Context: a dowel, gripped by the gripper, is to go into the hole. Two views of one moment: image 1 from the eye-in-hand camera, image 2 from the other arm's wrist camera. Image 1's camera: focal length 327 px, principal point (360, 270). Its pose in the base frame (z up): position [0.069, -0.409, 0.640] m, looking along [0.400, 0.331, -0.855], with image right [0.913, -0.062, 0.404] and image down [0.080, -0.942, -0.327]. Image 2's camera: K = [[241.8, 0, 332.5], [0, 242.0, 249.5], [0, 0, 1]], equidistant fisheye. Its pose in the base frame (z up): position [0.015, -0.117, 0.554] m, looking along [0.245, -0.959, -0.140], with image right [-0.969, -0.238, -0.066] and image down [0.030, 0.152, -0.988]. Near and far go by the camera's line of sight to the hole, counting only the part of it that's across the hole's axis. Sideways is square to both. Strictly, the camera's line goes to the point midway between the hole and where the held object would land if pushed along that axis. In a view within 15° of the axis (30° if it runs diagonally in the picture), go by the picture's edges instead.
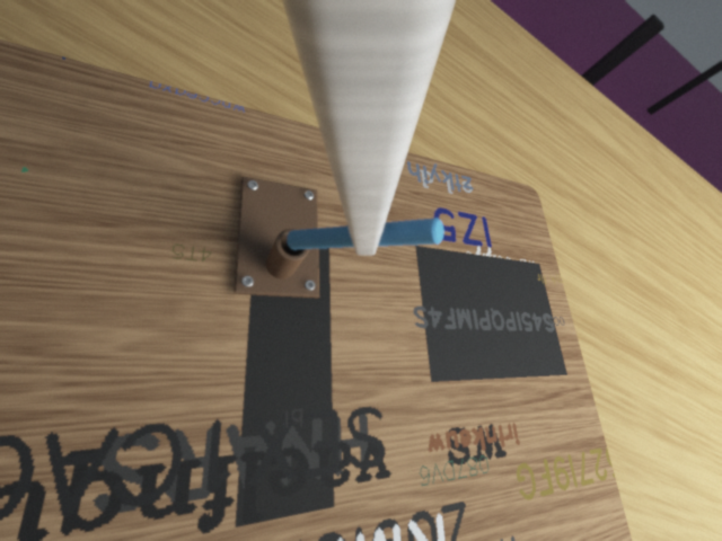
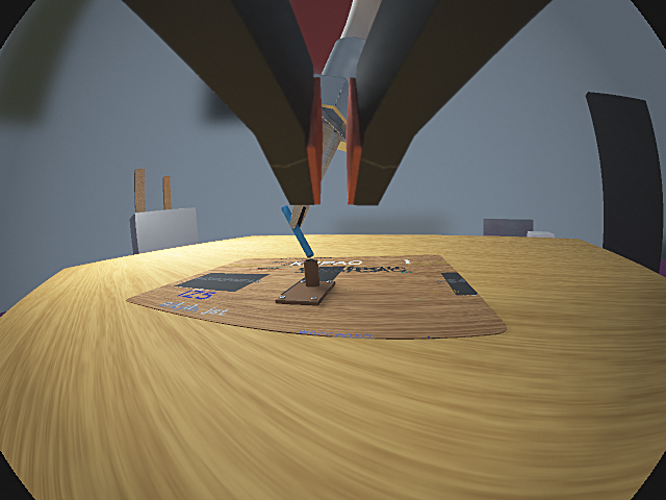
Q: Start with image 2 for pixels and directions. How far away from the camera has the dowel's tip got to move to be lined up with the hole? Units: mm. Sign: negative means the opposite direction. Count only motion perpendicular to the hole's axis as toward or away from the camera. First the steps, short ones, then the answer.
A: Image 2: tip at (311, 256), hole at (310, 260)
Image 1: tip at (292, 239), hole at (293, 243)
Let g be the gap along the axis, d the offset away from image 2's camera, and s the offset to the right in image 2
s ≈ 0.9 mm
In image 2 it looks 3.8 mm out along the axis: 0.98 g + 0.17 d = 3.8
In image 1 it looks -0.9 mm across the axis (right is positive): 0.72 d - 0.7 s = -0.9
Solving: g = 3.9 mm, d = -0.4 mm
Answer: 0.4
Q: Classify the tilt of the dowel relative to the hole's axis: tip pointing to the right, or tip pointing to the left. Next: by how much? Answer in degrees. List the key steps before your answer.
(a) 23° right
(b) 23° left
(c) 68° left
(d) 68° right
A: Tip at (311, 256)
50 mm back along its center line: (289, 217)
If it were straight, that would be at (307, 207)
The difference has a component of 18.9 px to the left
At about 0.95 px/mm, that's 18.9 / 0.95 = 19.9 mm
Its upper end leans asin(19.9 / 50) = 23° that way, so its tip points to the right
Answer: a
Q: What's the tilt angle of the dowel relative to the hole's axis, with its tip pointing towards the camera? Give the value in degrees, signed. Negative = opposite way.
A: 27
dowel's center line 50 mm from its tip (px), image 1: (396, 233)
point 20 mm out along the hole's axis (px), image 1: (304, 223)
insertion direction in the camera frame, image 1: [-0.40, 0.33, 0.85]
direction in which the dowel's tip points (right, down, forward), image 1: [-0.82, -0.01, 0.58]
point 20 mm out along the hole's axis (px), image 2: (309, 240)
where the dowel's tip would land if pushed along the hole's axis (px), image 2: (311, 260)
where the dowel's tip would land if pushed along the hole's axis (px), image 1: (290, 243)
